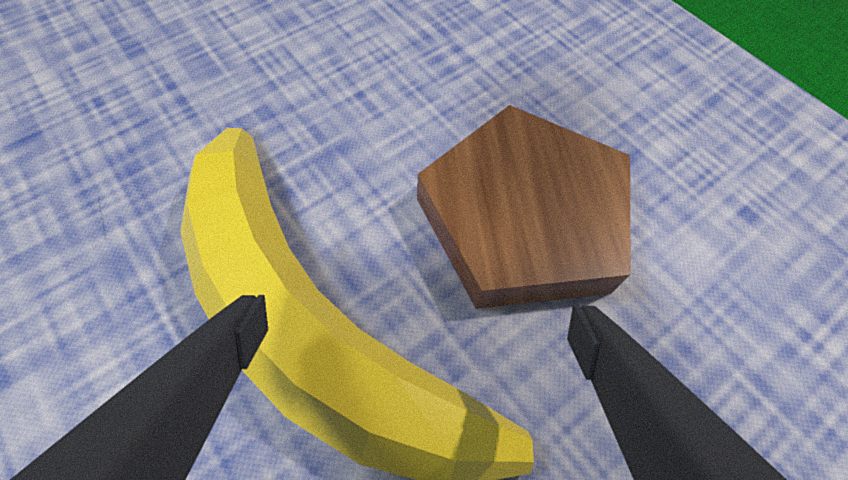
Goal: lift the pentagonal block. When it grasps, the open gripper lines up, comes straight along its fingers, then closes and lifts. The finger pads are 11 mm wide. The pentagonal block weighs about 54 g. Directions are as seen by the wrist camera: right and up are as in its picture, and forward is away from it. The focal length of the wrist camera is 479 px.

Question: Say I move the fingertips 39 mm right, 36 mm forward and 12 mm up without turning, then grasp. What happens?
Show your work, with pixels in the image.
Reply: Open fingertips: (418, 259) and (651, 267)
Their height above the table: 24 mm
Way in: clear.
Between the pads: nothing. They close 2 mm to the side of it.
Answer: The fingers miss it, and close on air.
